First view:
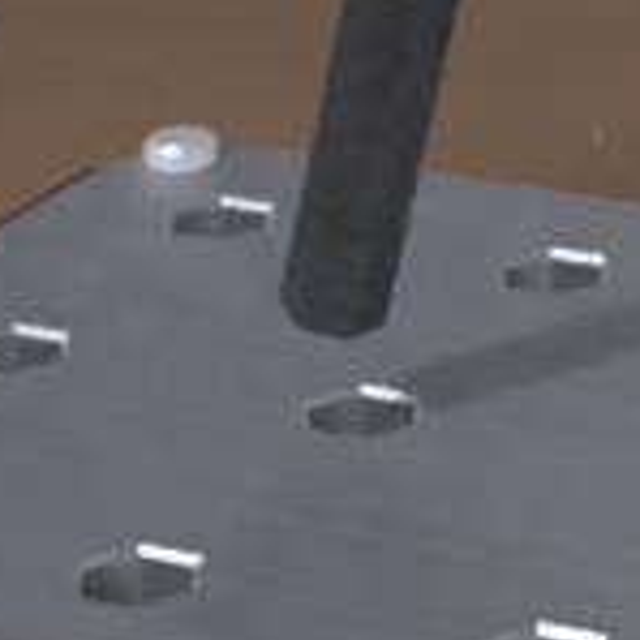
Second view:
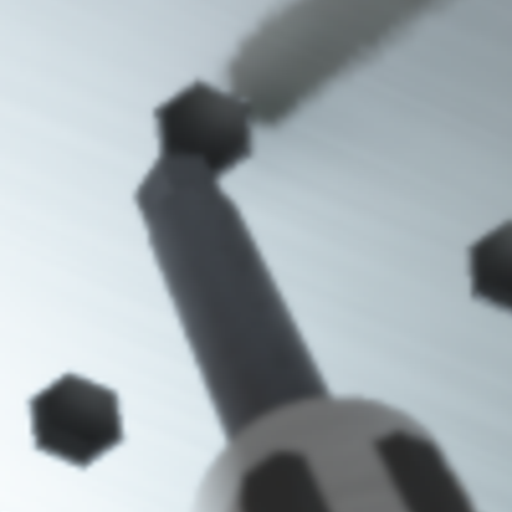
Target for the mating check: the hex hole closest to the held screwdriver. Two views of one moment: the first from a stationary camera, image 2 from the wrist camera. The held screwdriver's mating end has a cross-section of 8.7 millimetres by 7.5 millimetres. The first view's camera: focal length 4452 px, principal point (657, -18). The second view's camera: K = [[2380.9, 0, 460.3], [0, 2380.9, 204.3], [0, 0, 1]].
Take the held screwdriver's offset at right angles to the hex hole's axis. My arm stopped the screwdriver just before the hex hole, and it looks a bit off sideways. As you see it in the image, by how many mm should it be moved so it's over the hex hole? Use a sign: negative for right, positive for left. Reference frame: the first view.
-2.0 mm
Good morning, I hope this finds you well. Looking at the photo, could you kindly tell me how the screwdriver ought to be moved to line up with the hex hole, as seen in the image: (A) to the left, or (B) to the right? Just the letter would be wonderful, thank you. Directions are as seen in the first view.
B
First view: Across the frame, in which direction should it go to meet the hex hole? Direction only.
right
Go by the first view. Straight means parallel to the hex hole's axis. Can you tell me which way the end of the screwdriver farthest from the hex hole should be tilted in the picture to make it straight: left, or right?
Left
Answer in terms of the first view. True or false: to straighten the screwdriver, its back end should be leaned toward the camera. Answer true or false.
false
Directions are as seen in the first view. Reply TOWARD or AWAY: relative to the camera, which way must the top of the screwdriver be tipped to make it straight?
AWAY
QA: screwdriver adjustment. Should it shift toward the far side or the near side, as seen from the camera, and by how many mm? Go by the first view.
Far side, 3.4 mm
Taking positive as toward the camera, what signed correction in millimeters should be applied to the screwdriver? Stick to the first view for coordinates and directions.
-3.4 mm
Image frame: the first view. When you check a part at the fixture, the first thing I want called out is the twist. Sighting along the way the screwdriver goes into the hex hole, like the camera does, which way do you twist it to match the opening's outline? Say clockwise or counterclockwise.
clockwise
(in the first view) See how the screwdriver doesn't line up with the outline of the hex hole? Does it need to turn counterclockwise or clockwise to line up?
clockwise
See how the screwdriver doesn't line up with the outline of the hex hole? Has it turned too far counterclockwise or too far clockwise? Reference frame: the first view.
counterclockwise
